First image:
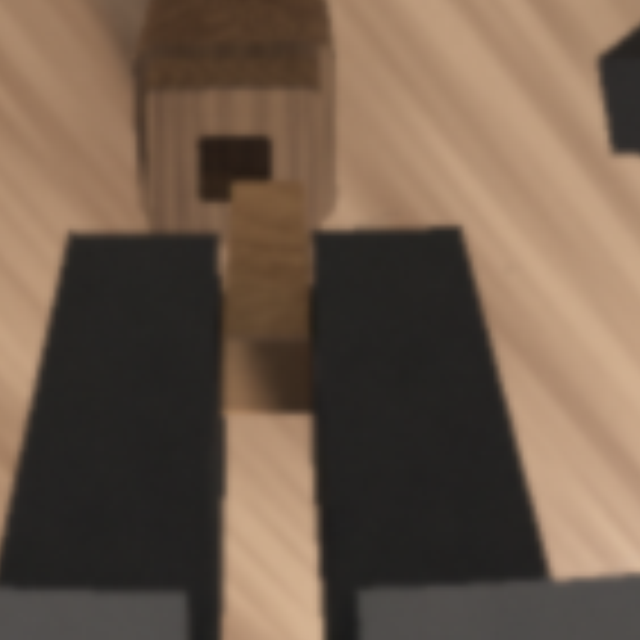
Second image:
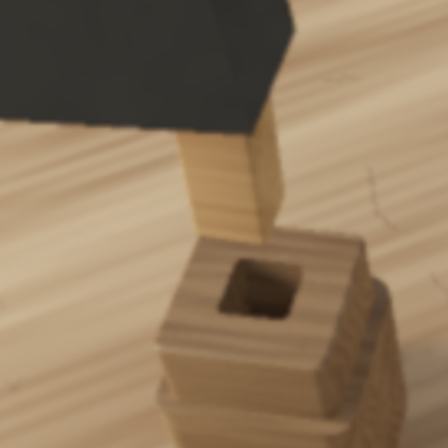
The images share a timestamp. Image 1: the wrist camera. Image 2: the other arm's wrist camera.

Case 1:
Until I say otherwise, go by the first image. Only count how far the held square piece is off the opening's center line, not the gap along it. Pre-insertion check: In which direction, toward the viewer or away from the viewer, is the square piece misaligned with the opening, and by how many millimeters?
Toward the viewer, 2.2 mm
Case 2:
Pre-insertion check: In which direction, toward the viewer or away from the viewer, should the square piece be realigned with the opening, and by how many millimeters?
Away from the viewer, 2.2 mm
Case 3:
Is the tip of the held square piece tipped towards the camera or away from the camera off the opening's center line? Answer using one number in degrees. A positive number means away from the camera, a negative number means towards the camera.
4
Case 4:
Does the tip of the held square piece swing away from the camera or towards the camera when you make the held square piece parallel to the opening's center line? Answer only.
towards
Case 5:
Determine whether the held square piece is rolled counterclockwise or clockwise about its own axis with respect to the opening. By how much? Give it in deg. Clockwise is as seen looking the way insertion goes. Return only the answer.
0°
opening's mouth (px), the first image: (234, 169)
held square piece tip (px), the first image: (269, 213)
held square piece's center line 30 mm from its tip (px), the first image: (267, 335)
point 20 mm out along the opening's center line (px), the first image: (231, 244)
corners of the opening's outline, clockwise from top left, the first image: (195, 135), (271, 135), (272, 202), (197, 203)
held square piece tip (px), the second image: (241, 215)
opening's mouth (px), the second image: (261, 288)
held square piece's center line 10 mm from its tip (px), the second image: (229, 145)
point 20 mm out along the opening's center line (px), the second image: (227, 164)
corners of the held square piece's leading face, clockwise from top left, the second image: (217, 184), (286, 194), (266, 247), (194, 236)
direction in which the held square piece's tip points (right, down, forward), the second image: [-0.04, 0.64, 0.76]
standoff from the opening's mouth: 16.8 mm
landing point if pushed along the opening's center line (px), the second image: (269, 317)
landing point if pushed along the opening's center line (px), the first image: (268, 152)
